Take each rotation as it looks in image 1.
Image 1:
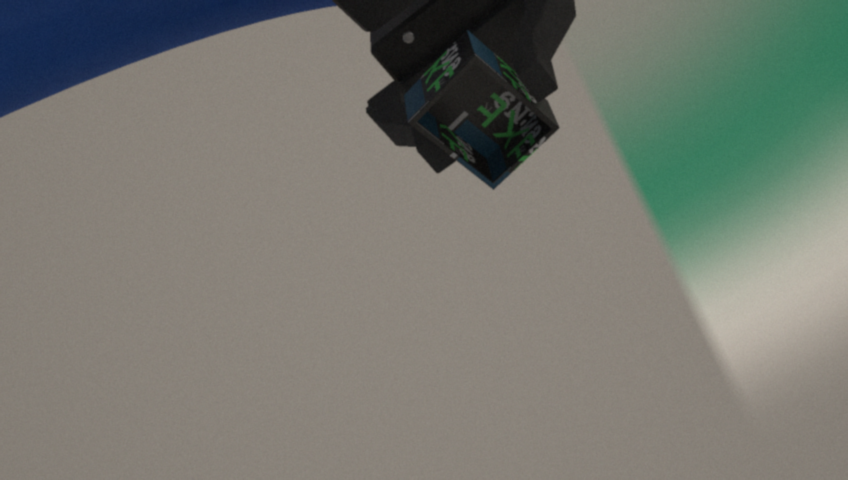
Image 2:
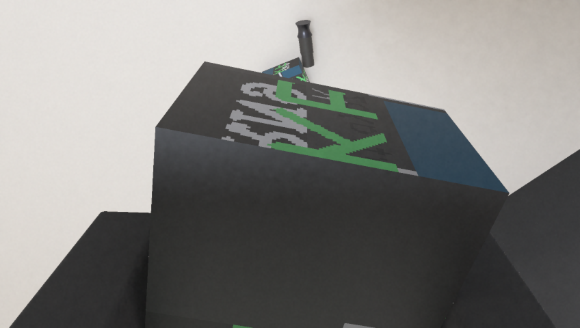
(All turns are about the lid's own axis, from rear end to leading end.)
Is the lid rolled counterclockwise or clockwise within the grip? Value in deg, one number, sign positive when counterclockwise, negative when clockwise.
10
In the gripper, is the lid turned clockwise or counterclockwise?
Counterclockwise
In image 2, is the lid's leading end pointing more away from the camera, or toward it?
Away
